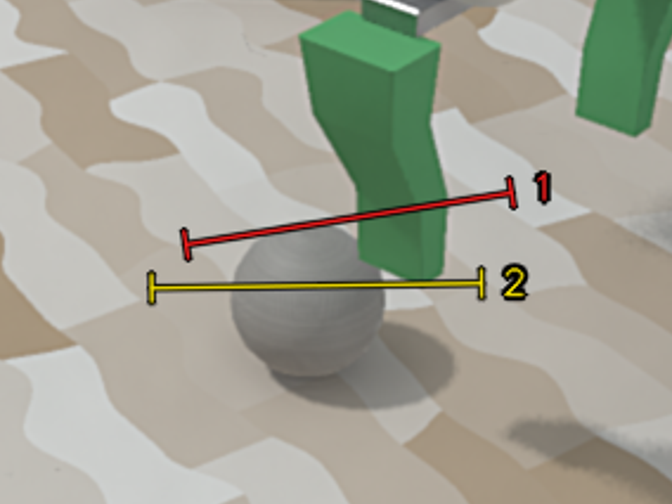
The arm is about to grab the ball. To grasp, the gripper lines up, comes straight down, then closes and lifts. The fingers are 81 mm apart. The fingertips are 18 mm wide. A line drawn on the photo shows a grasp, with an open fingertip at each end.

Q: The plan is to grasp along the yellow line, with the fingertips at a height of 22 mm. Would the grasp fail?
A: No.
